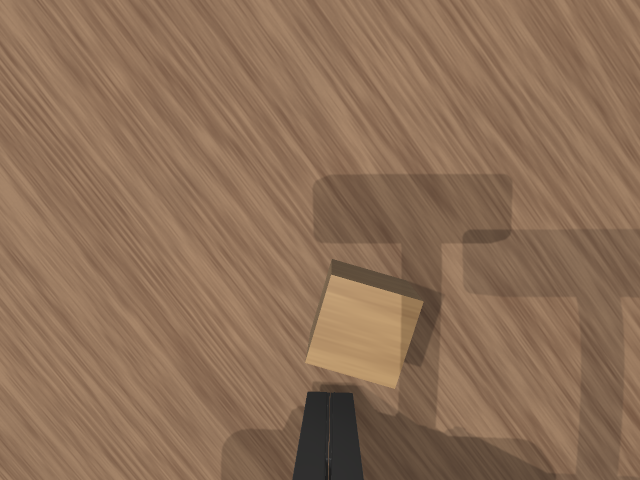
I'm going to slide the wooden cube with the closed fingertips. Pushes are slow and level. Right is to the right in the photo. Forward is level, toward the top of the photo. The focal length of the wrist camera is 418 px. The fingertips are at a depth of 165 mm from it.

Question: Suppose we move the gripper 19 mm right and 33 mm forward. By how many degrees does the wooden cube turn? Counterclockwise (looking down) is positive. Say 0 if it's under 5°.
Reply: 19

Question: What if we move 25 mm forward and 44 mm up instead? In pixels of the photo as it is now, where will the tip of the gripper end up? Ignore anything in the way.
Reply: (328, 409)

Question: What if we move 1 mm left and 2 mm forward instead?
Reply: (326, 407)
